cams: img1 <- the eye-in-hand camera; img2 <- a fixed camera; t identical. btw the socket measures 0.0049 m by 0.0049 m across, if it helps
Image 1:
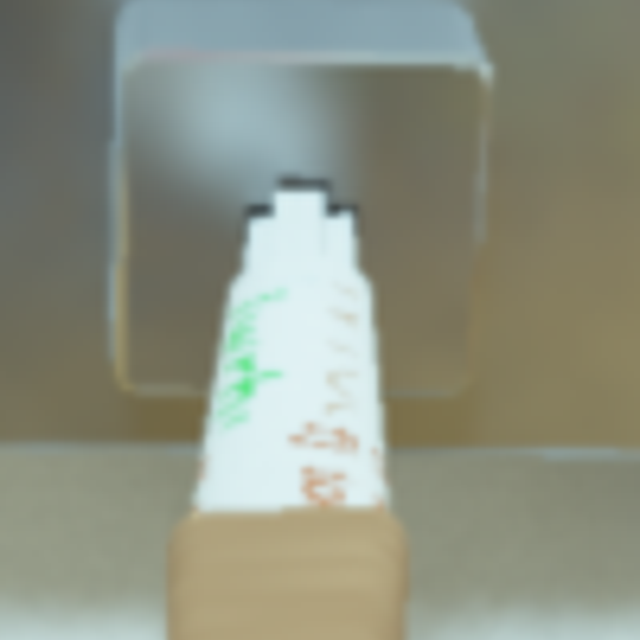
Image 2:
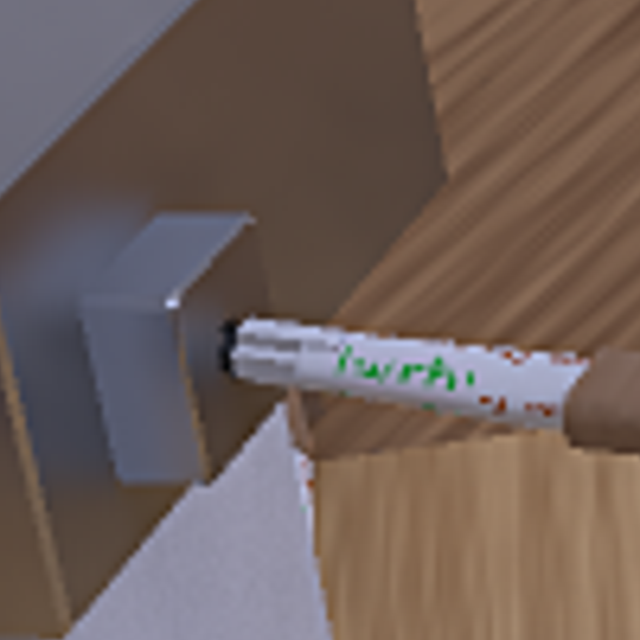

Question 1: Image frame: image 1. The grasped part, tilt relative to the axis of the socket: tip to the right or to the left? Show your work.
Tip at (302, 237)
30 mm back along its center line: (288, 571)
If it were straight, that would be at (361, 519)
The difference has a component of 83.2 px to the left
At about 26.61 px/mm, that's 83.2 / 26.61 = 3.1 mm
Its tail end leans asin(3.1 / 30) = 6° that way, so its tip points to the right
=> right
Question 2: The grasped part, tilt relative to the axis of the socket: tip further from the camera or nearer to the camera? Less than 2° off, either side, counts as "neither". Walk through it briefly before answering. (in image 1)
Tip at (302, 237)
30 mm back along its center line: (288, 571)
If it were straight, that would be at (361, 519)
The difference has a component of 38.6 px further from the camera
At about 24.05 px/mm, that's 38.6 / 24.05 = 1.6 mm
Its tail end leans asin(1.6 / 30) = 3° that way, so its tip points nearer to the camera
=> nearer
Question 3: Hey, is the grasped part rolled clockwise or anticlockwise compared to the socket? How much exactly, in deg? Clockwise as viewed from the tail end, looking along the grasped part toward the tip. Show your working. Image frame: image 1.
Across its tip, its midline runs from (251, 239) to (353, 235)
Matched to the socket, that would run from (251, 234) to (353, 239)
So it's rolled about 6° anticlockwise
=> anticlockwise, 6°
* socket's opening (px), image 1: (301, 229)
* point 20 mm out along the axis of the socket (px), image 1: (338, 404)
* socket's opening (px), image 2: (233, 349)
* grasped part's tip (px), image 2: (245, 349)
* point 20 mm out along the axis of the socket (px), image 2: (469, 353)
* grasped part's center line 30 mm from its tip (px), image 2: (594, 398)
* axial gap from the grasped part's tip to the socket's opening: 1.1 mm
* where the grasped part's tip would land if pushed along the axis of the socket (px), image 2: (232, 348)
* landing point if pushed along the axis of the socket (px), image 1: (300, 228)
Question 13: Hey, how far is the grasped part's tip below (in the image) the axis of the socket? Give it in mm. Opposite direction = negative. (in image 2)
0.0
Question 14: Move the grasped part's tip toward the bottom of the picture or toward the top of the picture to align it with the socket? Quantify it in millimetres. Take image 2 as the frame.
0.0 mm
